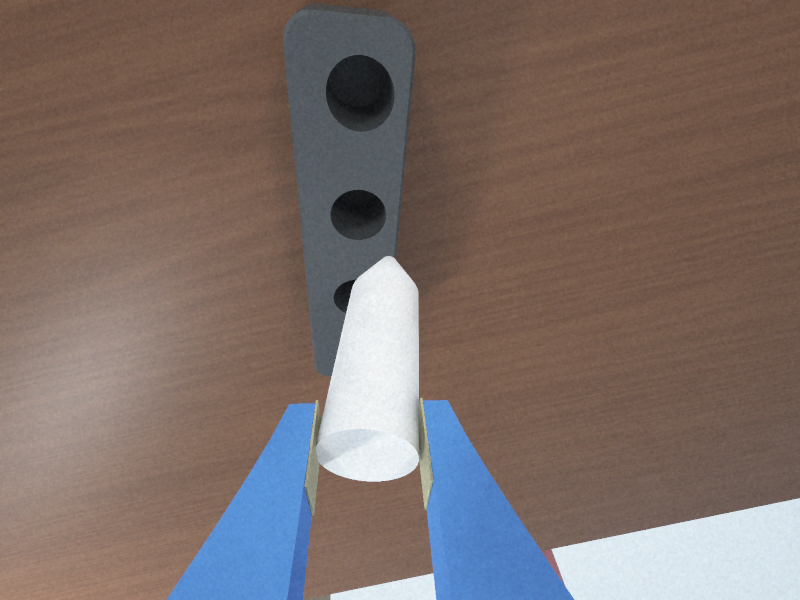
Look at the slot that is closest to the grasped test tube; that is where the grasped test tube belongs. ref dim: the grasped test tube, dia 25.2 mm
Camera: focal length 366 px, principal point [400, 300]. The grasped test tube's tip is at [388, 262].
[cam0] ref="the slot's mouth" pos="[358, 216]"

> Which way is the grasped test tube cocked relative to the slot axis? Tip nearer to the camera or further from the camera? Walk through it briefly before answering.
Tip at [388, 262]
50 mm back along its center line: [379, 350]
If it were straight, that would be at [404, 352]
The difference has a component of 4.2 px nearer to the camera
At about 2.07 px/mm, that's 4.2 / 2.07 = 2.0 mm
Its tail end leans asin(2.0 / 50) = 2° that way, so its tip points further from the camera
So: Further
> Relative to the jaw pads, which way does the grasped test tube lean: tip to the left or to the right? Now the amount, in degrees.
Right, 6 degrees
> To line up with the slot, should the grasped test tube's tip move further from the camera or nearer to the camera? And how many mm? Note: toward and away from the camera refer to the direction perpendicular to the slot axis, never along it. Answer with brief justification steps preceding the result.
Tip at [388, 262], slot at [358, 216]
Gap along the axis ≈ 30.5 mm
Pushed straight in, it lands at [382, 225]
Its miss has a component of 12.6 px further from the camera
Scale that way ≈ 1.88 px/mm
Offset = 12.6 / 1.88 = 6.7 mm
So: Nearer, 6.7 mm
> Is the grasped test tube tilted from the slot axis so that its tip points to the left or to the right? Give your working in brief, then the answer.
Tip at [388, 262]
50 mm back along its center line: [379, 350]
If it were straight, that would be at [404, 352]
The difference has a component of 25.5 px to the left
At about 3.16 px/mm, that's 25.5 / 3.16 = 8.1 mm
Its tail end leans asin(8.1 / 50) = 9° that way, so its tip points to the right
So: Right
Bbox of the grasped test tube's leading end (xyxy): [381, 256, 396, 268]
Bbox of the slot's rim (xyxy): [330, 189, 386, 239]
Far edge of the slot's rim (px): [362, 239]
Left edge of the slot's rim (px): [331, 219]
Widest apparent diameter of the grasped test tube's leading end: 15 px
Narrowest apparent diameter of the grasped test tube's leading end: 12 px
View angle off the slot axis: 28 degrees
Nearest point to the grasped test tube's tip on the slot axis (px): [361, 252]
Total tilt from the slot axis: 10 degrees
